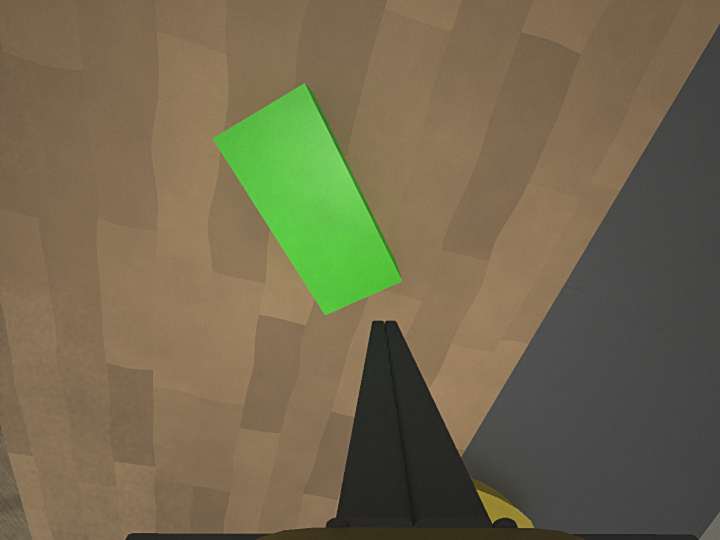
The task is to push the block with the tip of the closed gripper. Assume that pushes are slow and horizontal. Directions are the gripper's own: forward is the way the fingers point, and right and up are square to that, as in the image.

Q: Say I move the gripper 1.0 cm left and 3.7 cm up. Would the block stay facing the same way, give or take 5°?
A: No.
